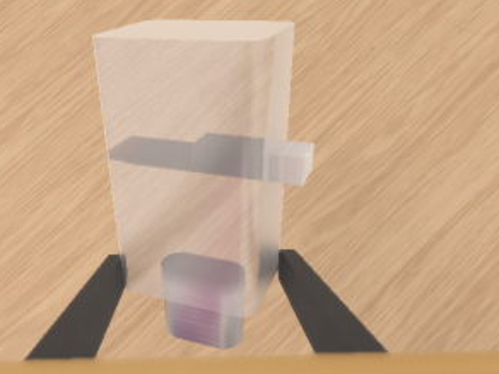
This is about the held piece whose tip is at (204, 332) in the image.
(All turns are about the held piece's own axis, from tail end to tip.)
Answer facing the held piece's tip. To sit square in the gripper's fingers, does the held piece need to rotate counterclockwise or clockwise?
clockwise
